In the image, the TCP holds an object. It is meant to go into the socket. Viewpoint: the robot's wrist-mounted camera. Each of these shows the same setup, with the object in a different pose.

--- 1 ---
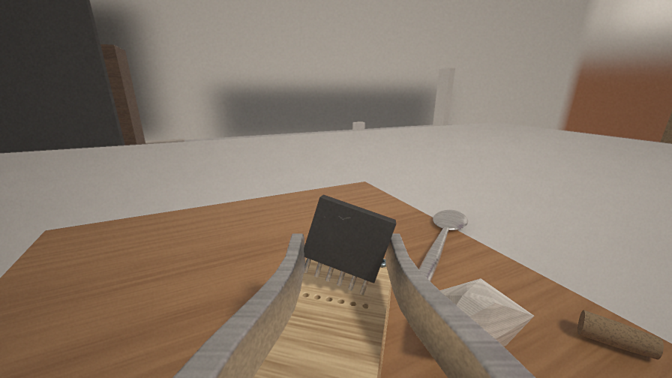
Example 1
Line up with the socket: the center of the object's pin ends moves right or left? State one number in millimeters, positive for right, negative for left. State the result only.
0.8

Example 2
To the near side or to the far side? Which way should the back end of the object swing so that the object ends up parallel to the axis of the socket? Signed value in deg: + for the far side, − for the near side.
-8

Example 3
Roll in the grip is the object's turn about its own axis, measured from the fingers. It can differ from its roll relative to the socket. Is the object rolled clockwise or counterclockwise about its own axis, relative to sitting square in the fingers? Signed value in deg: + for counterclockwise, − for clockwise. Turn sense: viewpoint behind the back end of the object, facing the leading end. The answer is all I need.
-10

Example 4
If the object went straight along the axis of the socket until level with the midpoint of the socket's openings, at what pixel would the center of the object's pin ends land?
(333, 291)

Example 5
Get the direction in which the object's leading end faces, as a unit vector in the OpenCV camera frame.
[-0.30, 0.93, 0.19]

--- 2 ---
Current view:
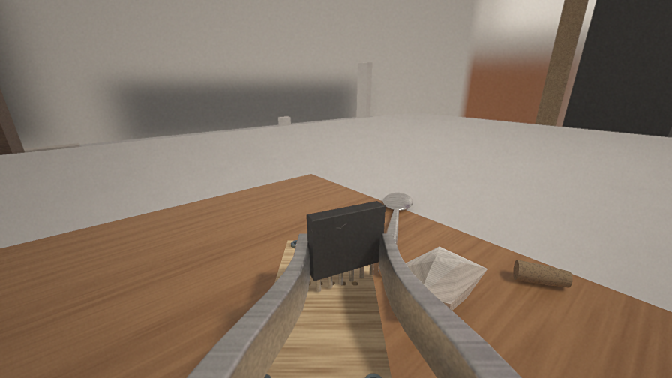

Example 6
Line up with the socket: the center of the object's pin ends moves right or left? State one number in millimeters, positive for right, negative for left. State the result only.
-8.9

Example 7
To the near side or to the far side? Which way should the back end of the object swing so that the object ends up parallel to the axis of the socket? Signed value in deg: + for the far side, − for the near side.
0

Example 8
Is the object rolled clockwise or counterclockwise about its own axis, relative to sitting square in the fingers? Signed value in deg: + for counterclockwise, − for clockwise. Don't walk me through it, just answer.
26

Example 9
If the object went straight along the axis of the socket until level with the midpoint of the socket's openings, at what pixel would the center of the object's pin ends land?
(346, 283)

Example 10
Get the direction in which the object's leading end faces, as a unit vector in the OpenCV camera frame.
[0.00, 0.93, 0.36]

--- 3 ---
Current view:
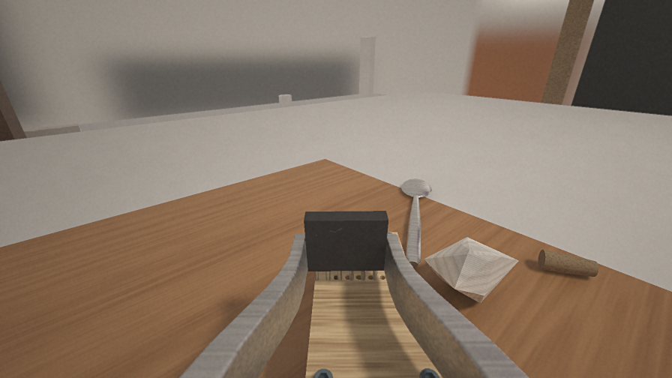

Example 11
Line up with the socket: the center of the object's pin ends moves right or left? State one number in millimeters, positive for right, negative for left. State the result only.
8.5

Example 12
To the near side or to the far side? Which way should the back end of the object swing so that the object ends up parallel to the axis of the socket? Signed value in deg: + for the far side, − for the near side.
5

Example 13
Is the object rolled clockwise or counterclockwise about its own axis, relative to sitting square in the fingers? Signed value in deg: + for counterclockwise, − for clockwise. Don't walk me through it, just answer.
0

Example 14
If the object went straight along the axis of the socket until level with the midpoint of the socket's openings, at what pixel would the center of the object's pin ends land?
(345, 279)

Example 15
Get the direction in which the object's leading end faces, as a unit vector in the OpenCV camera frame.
[0.01, 0.86, 0.51]

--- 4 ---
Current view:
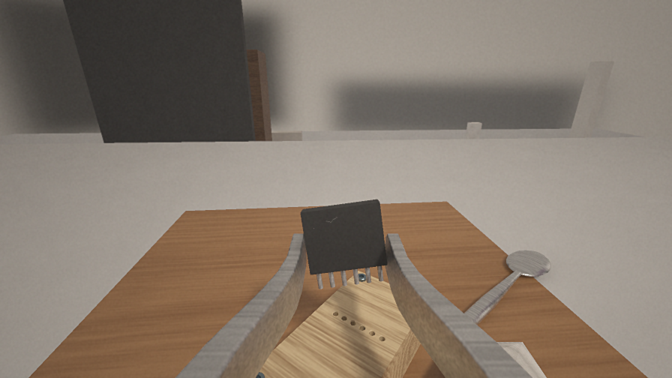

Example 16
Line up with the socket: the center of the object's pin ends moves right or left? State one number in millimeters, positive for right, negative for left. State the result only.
3.5

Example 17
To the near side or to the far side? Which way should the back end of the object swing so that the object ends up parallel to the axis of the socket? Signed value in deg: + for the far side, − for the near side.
-12

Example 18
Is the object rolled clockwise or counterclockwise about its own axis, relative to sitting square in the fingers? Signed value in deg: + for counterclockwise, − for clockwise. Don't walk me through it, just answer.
-1

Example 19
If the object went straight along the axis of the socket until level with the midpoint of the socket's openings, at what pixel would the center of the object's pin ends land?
(349, 334)

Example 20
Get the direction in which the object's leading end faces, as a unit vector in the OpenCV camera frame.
[0.14, 0.98, 0.14]

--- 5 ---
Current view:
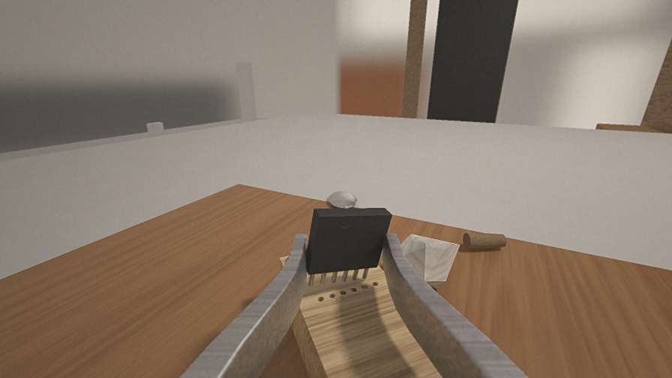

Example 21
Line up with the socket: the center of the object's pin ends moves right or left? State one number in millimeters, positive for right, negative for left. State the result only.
4.4

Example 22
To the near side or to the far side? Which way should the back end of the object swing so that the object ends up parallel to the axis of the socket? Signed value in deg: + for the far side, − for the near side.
1

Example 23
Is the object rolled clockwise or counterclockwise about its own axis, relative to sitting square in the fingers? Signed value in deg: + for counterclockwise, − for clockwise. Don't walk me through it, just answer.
22

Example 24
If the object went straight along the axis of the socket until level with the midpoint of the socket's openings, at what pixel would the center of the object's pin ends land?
(338, 287)

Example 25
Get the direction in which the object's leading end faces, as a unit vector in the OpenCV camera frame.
[-0.18, 0.91, 0.38]

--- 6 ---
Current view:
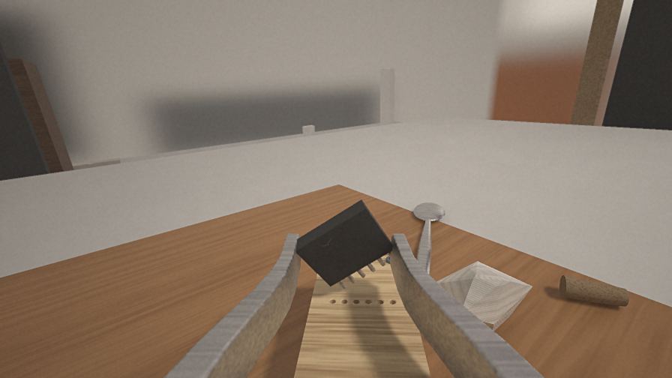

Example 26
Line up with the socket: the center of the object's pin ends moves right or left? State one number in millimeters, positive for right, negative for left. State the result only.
-2.9

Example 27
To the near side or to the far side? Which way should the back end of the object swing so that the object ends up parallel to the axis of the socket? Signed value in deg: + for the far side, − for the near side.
20

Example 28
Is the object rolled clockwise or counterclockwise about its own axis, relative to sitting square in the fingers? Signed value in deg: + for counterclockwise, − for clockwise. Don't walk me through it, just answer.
13

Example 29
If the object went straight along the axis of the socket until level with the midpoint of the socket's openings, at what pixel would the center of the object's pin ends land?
(368, 289)

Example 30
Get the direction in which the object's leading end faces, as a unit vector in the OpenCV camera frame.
[0.51, 0.68, 0.53]
